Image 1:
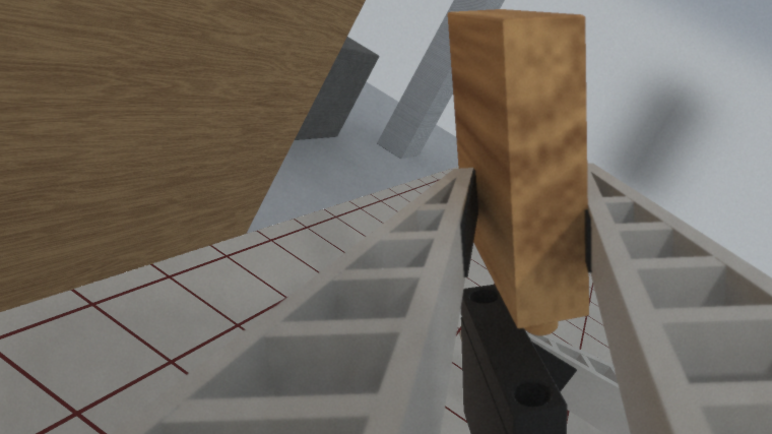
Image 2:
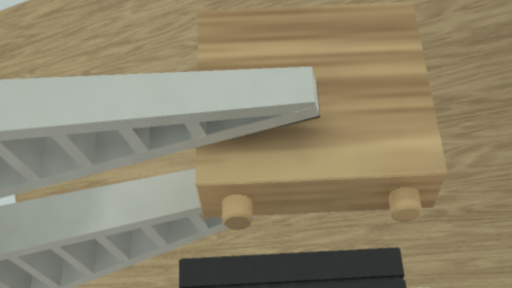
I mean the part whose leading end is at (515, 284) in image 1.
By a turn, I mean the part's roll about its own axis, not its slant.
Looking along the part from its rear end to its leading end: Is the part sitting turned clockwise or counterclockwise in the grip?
counterclockwise
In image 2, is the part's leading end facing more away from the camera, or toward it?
toward
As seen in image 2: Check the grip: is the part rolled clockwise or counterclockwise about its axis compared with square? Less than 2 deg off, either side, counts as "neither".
clockwise
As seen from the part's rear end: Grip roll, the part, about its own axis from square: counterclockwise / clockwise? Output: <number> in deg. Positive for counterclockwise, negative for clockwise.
15
